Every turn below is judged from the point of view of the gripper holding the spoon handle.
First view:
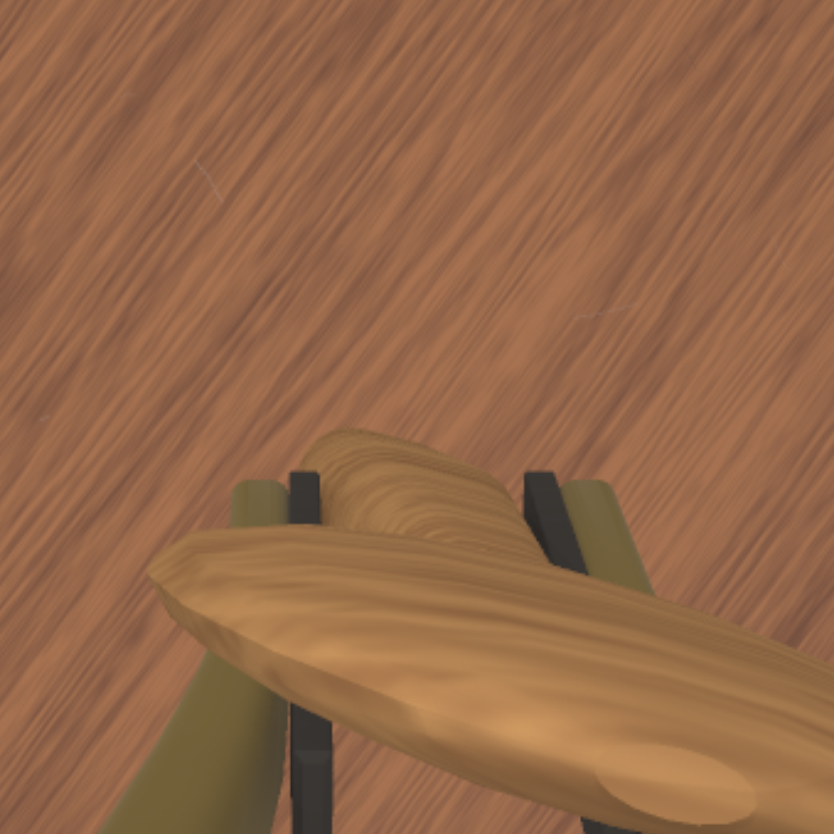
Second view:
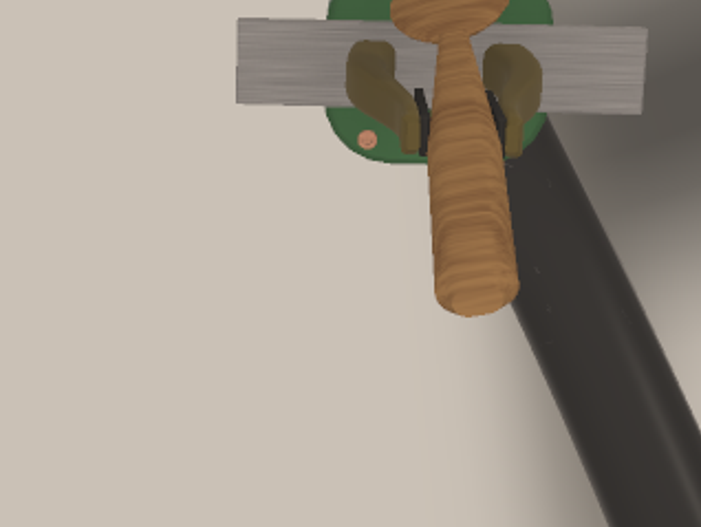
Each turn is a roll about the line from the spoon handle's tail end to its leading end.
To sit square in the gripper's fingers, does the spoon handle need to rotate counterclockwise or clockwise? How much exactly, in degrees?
counterclockwise, 14°
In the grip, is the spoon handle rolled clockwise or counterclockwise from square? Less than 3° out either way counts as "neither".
clockwise
